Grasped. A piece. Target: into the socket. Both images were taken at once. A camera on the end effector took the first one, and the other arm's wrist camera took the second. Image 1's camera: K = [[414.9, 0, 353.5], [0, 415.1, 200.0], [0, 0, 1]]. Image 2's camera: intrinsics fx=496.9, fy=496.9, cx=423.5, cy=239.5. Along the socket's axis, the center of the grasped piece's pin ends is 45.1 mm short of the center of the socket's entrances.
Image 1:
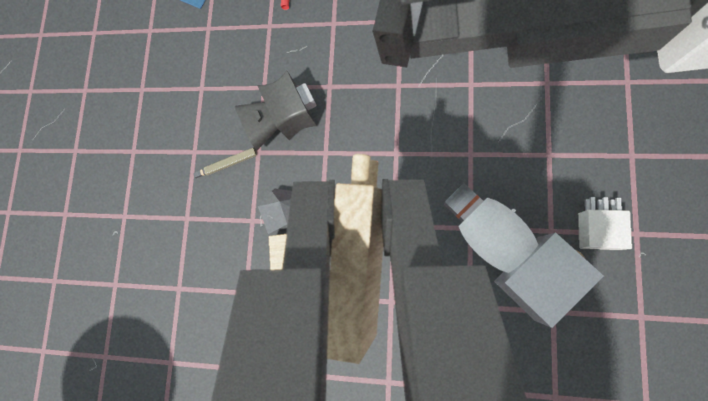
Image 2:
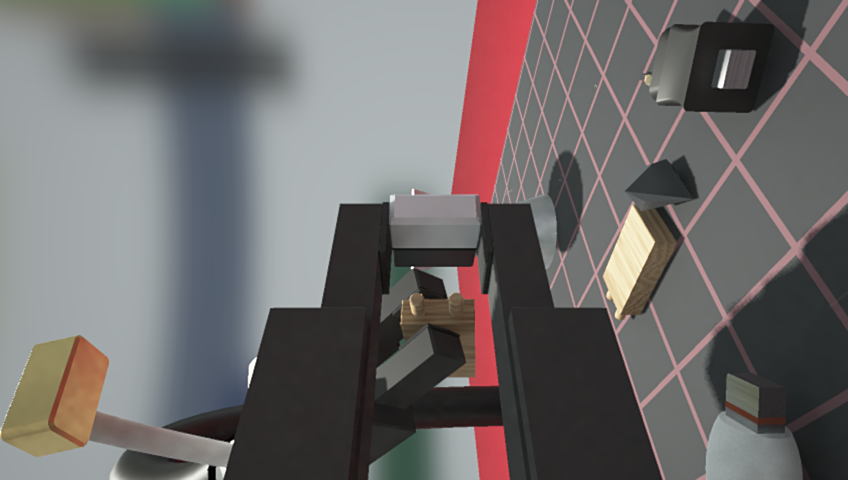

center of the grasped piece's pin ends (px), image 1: (366, 157)
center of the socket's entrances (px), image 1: (391, 50)
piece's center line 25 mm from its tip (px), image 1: (362, 219)
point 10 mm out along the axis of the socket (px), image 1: (385, 73)
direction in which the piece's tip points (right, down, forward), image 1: [0.08, -1.00, 0.01]
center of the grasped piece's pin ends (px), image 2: (436, 298)
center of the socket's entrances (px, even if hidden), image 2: (433, 252)
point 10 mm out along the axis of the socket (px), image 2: (433, 264)
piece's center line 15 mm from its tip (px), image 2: (438, 314)
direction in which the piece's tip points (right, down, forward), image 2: [-0.08, -0.61, -0.79]
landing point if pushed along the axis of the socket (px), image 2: (438, 252)
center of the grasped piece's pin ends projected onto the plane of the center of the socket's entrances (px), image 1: (391, 52)
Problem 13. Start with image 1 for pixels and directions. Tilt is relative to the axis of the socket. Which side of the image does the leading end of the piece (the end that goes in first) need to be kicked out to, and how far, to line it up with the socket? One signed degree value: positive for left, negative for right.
-9°
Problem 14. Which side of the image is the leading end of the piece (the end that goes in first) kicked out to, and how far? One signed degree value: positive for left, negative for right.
9°
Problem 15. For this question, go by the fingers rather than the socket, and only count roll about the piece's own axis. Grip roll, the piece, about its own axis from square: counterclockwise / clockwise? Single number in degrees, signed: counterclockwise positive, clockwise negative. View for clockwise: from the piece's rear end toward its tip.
14
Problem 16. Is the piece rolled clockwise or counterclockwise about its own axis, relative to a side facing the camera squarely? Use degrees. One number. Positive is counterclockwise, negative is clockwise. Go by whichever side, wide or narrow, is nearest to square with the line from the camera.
12
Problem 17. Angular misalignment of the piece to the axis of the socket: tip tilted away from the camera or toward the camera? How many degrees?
3 degrees toward
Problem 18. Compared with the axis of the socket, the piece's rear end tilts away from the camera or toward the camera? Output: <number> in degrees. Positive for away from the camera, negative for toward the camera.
3
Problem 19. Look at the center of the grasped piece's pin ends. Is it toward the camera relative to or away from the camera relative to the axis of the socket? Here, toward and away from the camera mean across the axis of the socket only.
away
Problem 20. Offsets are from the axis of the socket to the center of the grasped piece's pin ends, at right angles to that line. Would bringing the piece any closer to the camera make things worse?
No
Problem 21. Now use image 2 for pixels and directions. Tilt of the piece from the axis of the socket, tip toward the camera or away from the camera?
away
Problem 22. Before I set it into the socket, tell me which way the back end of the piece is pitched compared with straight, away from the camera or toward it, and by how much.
Toward the camera by 8°
